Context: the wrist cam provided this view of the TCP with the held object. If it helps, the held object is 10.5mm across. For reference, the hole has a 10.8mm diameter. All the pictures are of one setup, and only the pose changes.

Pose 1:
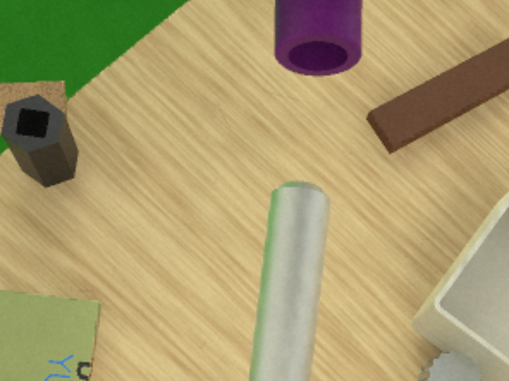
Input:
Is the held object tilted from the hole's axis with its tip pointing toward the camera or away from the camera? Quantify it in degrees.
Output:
Away, 2°
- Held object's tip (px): (302, 188)
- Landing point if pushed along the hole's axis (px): (303, 49)

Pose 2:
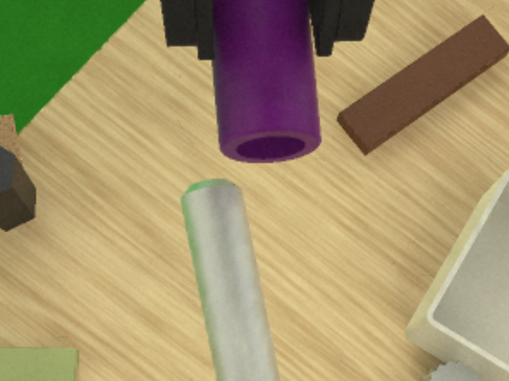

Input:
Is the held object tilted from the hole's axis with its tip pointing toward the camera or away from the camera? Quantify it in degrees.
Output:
Toward, 1°
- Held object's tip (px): (209, 185)
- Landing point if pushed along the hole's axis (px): (207, 171)

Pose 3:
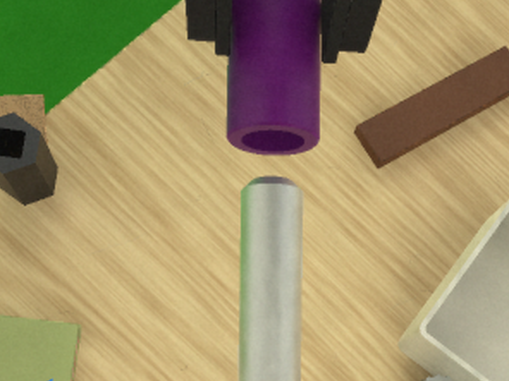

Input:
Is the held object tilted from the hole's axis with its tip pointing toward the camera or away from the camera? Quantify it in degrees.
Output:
0°
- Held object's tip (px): (272, 182)
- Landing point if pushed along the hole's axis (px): (273, 141)

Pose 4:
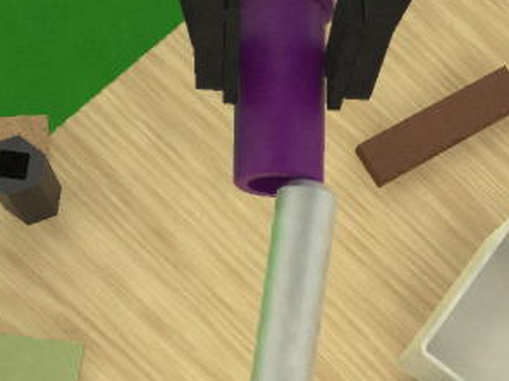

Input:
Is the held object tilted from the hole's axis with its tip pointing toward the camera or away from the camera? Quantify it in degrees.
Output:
0°
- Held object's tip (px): (308, 186)
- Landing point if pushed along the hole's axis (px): (308, 182)

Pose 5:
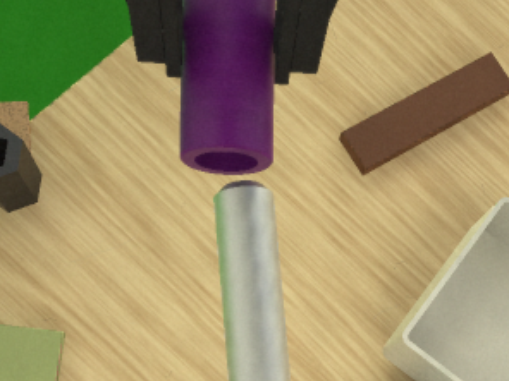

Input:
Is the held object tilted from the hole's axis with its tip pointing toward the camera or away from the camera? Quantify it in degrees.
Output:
Away, 5°
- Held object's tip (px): (242, 187)
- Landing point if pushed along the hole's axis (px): (243, 168)

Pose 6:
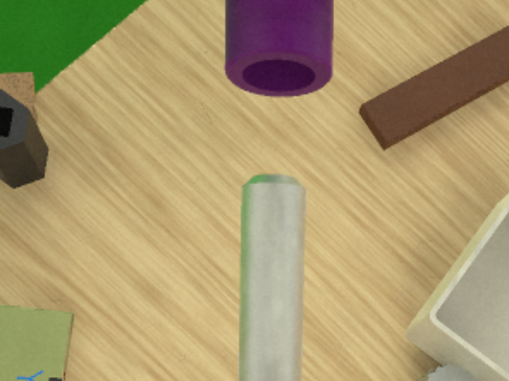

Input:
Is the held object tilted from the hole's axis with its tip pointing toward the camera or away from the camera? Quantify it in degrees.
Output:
Toward, 6°
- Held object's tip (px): (274, 178)
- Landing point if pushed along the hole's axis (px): (274, 107)

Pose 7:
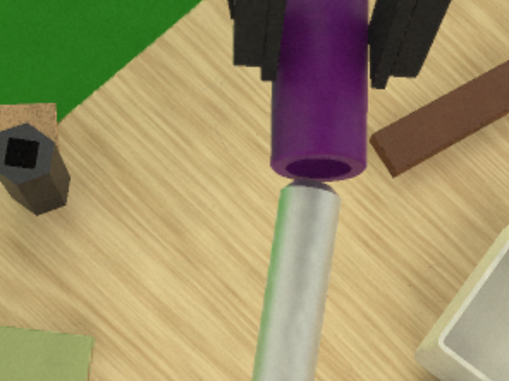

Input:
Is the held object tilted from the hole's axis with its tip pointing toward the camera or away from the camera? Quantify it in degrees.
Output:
Away, 1°
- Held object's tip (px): (312, 186)
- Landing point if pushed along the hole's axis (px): (312, 177)

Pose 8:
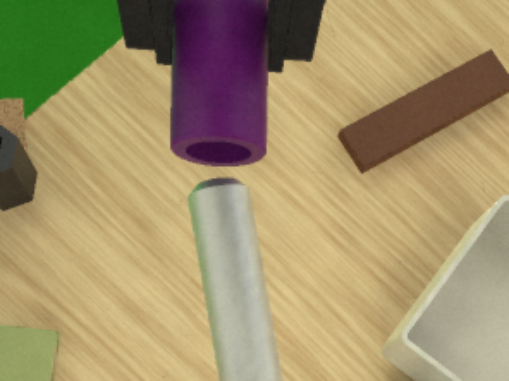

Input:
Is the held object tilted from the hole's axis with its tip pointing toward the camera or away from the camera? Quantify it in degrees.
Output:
Toward, 1°
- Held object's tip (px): (217, 183)
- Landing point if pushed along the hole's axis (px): (217, 156)
